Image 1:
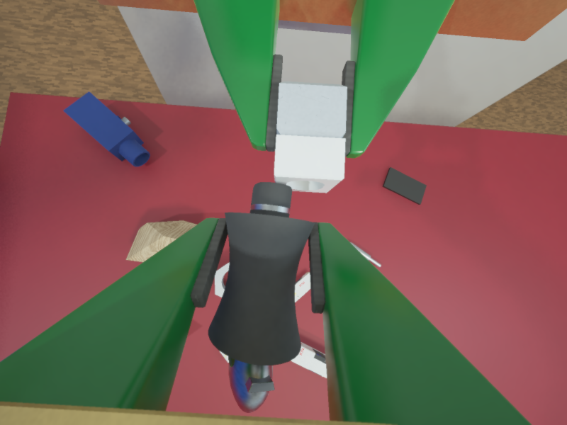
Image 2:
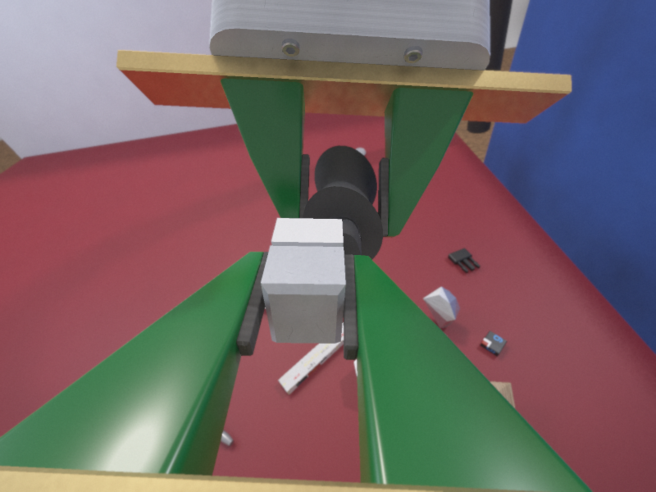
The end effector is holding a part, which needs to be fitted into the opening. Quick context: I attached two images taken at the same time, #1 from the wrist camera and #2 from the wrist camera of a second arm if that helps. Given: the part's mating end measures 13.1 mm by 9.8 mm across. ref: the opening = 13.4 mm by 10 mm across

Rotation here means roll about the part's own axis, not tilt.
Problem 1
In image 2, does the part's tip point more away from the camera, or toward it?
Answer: Toward
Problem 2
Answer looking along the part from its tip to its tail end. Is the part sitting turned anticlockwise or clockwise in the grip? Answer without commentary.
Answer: Anticlockwise
